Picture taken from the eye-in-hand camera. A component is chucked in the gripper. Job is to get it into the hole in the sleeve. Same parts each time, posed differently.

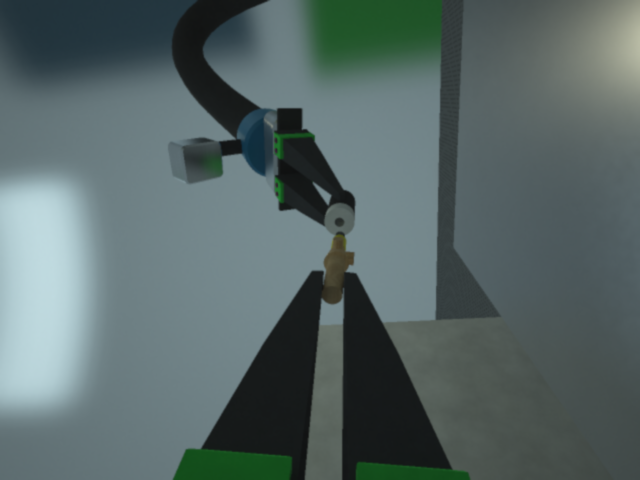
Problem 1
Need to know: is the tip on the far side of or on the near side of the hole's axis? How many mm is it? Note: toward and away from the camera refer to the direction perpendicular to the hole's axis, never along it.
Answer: 0 mm

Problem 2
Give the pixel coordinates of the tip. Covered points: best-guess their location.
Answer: [340, 235]

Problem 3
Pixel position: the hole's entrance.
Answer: [339, 222]

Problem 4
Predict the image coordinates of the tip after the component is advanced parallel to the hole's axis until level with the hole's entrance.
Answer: [341, 223]

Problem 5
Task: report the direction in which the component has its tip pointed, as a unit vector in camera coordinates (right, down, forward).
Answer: [0.11, -0.37, 0.92]

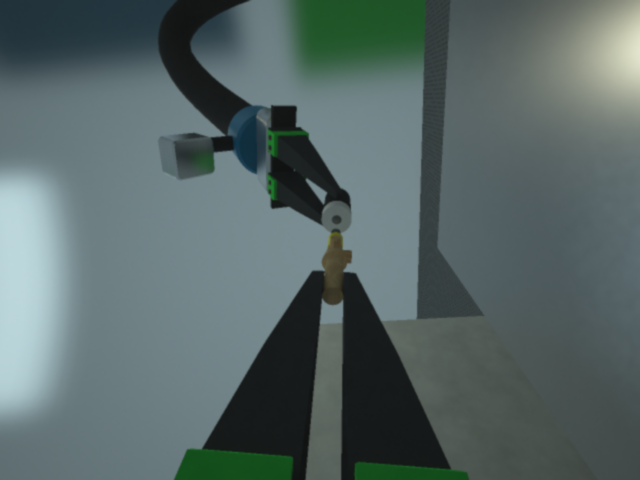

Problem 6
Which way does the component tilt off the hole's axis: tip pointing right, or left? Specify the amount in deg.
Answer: 0.0°

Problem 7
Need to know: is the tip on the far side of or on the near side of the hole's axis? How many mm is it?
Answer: 0 mm

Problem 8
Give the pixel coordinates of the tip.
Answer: [335, 232]

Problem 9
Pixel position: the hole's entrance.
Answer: [336, 219]

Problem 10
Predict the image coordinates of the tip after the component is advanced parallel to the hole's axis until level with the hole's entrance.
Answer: [336, 219]

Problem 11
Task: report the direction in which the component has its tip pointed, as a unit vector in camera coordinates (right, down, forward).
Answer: [0.06, -0.41, 0.91]

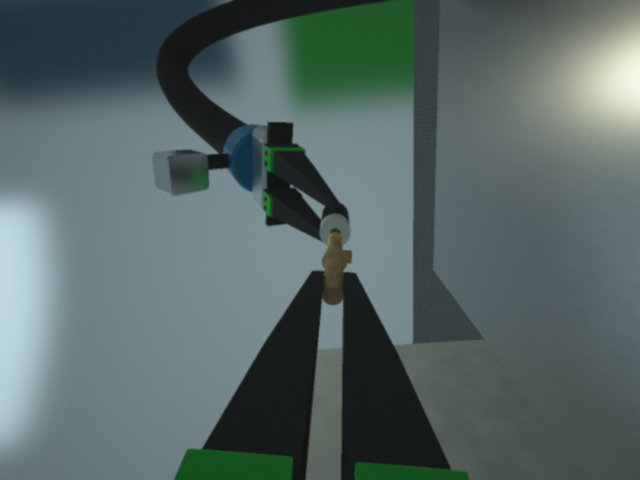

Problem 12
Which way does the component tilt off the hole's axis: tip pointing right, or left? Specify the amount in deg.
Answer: 1.1° right

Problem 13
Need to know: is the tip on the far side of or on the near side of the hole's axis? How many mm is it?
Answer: 4 mm to the near side

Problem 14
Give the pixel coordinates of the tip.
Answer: [335, 232]

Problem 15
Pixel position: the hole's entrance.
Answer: [335, 232]

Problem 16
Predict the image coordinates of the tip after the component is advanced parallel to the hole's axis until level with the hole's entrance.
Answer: [335, 226]

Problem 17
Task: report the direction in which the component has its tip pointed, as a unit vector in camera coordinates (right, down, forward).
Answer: [0.06, -0.41, 0.91]

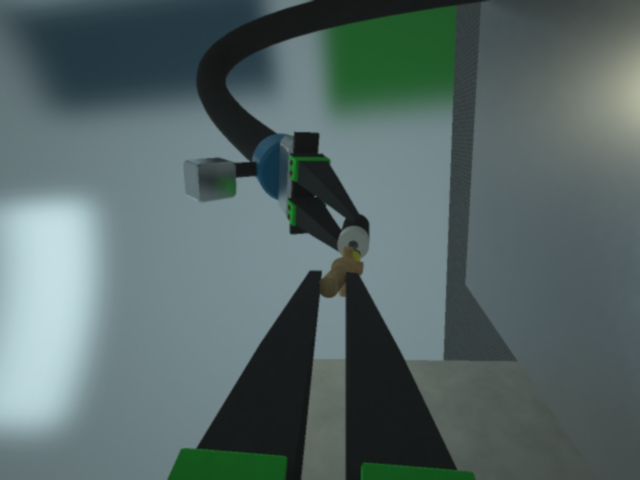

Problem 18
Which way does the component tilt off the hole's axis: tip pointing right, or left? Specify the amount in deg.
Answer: 8.4° right

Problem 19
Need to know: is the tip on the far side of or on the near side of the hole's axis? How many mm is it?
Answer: 2 mm to the far side

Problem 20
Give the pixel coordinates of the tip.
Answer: [356, 254]

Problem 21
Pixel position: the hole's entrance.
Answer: [353, 245]

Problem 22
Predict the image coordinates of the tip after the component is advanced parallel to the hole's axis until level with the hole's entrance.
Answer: [356, 249]

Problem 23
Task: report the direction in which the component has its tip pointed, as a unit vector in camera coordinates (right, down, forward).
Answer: [0.27, -0.16, 0.95]

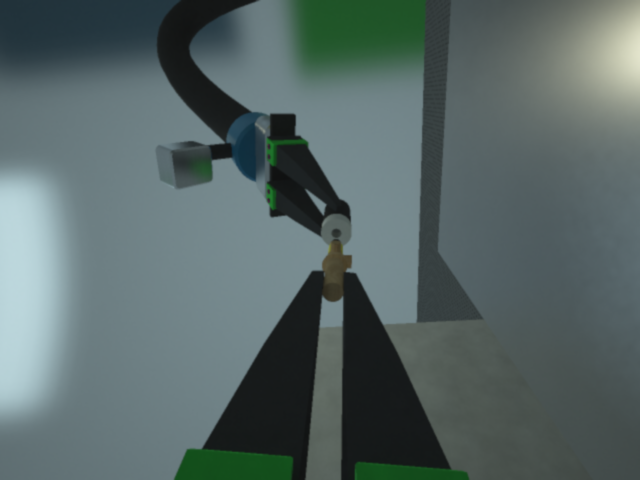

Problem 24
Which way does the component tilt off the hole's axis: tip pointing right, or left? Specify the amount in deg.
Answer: 0.4° right

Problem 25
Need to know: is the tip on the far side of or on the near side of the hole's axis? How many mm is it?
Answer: 0 mm

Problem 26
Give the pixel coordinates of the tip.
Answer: [336, 243]

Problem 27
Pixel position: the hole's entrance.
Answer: [336, 233]

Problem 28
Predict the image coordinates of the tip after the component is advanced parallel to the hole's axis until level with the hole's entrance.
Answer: [336, 233]

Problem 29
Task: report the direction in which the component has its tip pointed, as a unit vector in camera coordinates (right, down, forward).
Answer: [0.07, -0.29, 0.96]

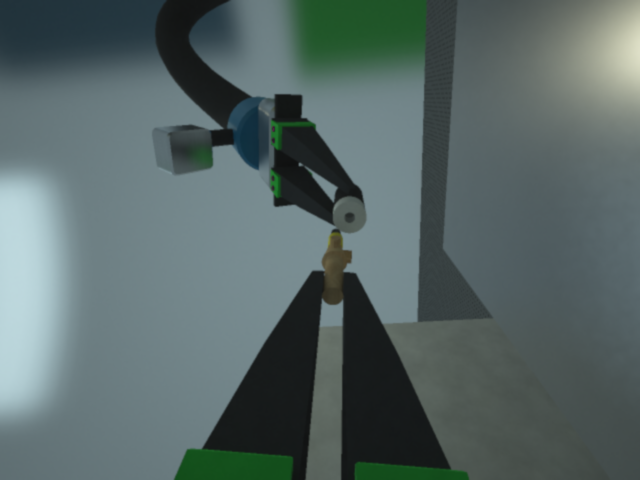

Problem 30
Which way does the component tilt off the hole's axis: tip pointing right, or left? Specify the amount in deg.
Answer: 0.0°

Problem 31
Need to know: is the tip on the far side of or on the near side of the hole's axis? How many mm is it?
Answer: 8 mm to the far side

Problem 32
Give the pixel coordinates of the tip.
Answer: [335, 232]

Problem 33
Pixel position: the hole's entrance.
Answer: [349, 217]

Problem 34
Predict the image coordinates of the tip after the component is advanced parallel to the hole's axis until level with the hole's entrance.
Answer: [335, 232]

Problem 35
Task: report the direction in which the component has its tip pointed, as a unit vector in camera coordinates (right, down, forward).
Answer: [0.06, -0.41, 0.91]
